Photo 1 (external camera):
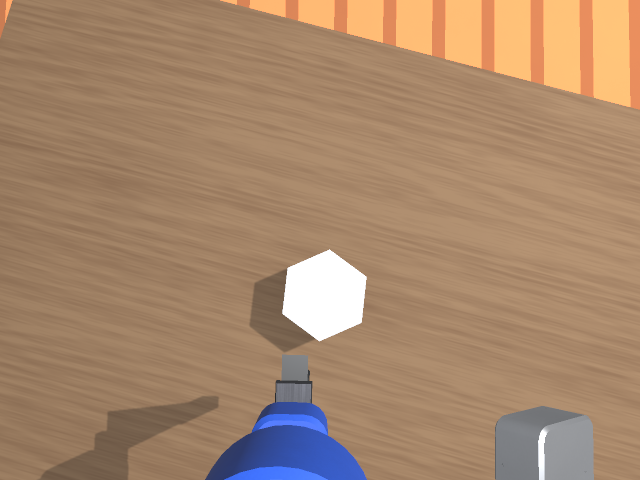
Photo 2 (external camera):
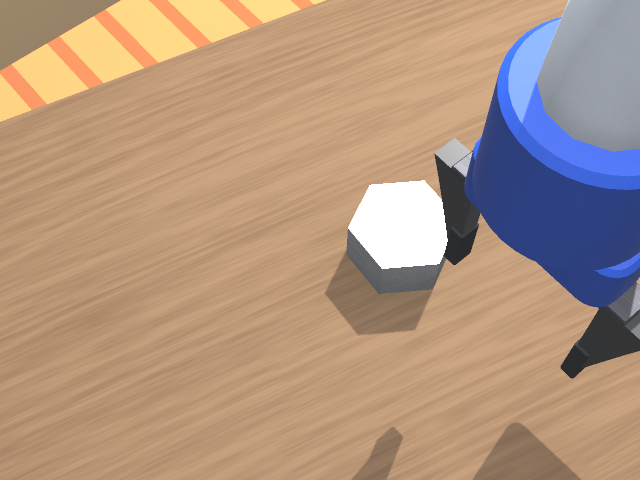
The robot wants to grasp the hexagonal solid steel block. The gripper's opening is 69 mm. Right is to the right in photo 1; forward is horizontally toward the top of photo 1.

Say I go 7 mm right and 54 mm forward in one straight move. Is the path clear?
Yes
